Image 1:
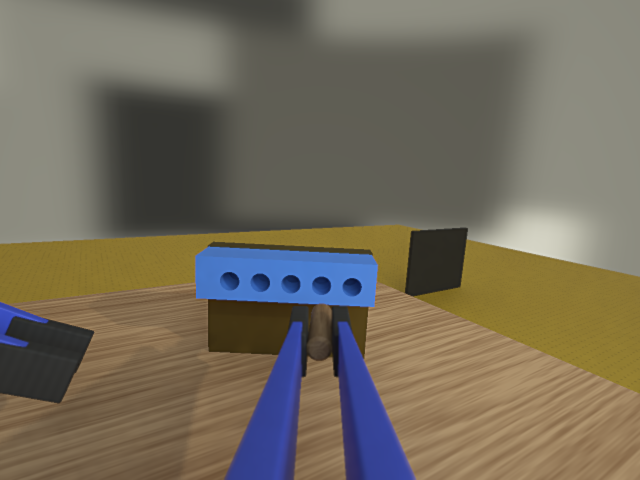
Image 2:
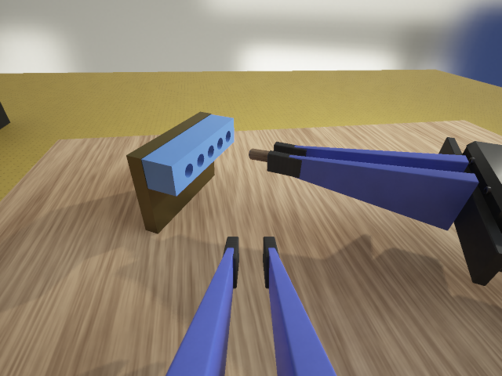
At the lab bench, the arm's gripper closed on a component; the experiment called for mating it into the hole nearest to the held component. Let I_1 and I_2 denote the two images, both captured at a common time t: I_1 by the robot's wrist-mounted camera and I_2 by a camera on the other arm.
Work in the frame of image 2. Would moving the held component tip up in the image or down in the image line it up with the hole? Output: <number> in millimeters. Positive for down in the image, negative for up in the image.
-3.0
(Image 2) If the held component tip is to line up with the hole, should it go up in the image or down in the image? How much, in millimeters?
up, 3.0 mm
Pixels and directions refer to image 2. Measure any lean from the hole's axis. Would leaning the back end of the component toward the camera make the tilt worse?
Yes
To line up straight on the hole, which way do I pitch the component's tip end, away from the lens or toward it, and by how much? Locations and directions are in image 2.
Toward the lens, 3°
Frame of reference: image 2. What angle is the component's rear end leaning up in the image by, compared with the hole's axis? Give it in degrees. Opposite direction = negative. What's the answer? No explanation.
2
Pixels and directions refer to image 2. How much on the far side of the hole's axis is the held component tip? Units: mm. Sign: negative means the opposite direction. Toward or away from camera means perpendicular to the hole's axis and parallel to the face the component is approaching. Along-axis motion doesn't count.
1.9
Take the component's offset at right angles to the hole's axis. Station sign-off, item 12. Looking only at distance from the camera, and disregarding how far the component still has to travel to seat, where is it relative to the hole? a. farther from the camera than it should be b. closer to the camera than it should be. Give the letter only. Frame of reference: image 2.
a
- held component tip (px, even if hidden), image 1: [321, 312]
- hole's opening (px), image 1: [321, 285]
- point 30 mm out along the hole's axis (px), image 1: [321, 307]
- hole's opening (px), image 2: [220, 143]
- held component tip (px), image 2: [250, 153]
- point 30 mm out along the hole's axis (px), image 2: [254, 150]
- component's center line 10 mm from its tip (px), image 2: [262, 155]
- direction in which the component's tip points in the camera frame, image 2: [-0.92, -0.20, 0.34]
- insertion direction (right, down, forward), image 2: [-0.93, -0.23, 0.28]
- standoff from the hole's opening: 26.7 mm
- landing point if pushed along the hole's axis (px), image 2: [220, 147]
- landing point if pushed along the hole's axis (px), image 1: [321, 292]
